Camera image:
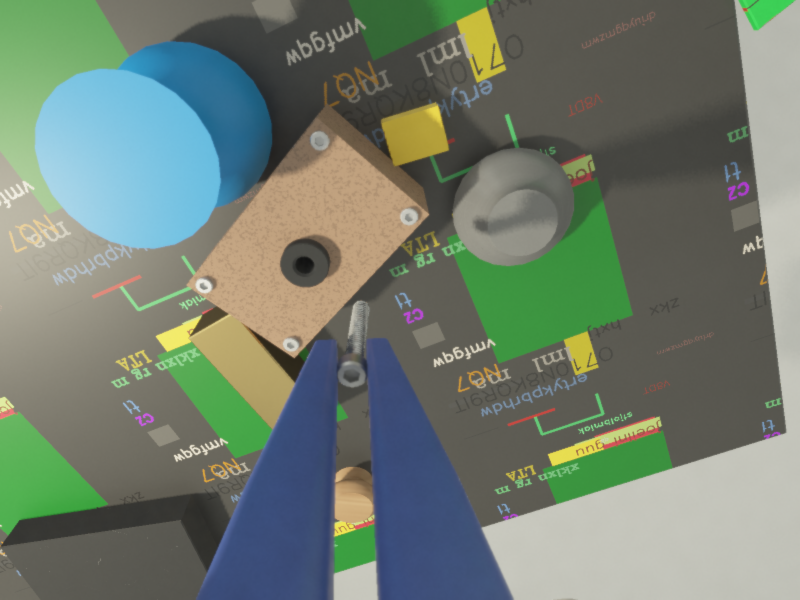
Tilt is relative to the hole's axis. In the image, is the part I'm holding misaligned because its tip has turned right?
Yes

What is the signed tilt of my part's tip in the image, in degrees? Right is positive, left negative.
2°

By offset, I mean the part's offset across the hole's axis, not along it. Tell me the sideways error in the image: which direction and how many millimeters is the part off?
Right, 23.7 mm
